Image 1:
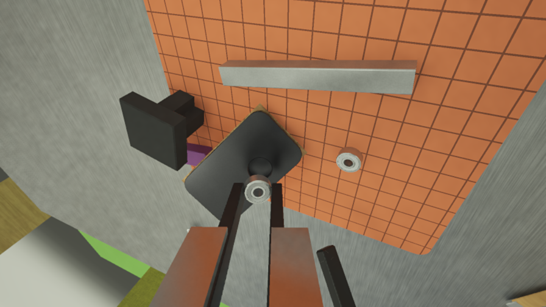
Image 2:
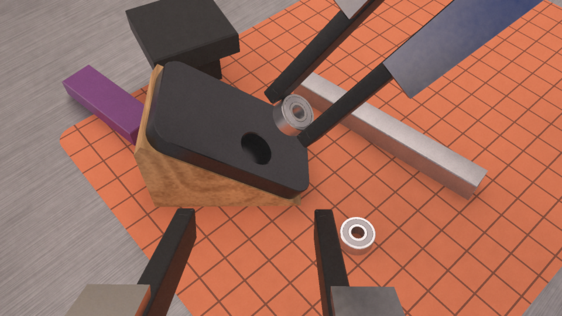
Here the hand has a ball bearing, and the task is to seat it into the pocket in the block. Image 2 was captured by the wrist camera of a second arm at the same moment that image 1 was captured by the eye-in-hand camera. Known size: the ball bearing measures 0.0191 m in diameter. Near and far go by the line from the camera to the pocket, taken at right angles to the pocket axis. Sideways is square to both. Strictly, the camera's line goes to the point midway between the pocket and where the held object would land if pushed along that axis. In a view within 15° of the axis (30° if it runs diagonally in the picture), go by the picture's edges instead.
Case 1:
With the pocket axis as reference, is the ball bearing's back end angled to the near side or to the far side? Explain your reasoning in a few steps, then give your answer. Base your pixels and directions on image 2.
If it were straight, the ball bearing would be seen about 53° from end-on
It's seen about 42° from end-on
Its back end leans 53 - 42 = 11° to the near side, so its leading end points to the far side
Final answer: Near side
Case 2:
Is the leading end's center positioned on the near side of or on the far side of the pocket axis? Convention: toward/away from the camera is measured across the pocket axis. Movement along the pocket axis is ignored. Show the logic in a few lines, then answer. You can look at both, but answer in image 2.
Image 2: leading end at (288, 118), pocket at (257, 148)
Image 1: leading end at (257, 186), pocket at (259, 169)
Let g be the gap along the axis, d the offset away from image 2's camera, and s the offset downward in image 2
s ≈ -0.4 mm
In image 2 it looks 21.7 mm out along the axis: 0.74 g + 0.67 d = 21.7
In image 1 it looks 12.2 mm out along the axis: 0.31 g - 0.9 d - 0.32 s = 12.2
Solving: g = 31.6 mm, d = -2.5 mm
Final answer: Near side
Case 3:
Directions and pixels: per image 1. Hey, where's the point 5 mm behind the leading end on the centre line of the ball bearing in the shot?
(257, 190)
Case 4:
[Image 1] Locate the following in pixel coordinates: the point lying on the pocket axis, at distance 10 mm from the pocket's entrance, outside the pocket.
(259, 173)
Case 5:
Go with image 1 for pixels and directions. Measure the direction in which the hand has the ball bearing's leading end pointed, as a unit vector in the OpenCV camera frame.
[-0.12, -0.41, 0.90]
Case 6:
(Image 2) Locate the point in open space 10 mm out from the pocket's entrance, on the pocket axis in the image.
(267, 138)
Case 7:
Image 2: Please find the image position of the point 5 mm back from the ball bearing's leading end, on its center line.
(294, 114)
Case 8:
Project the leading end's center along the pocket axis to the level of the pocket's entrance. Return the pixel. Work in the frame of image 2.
(254, 149)
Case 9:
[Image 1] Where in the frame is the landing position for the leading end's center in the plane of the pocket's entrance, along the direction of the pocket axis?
(259, 172)
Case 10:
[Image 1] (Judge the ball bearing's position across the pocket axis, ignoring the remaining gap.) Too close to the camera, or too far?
Too far.
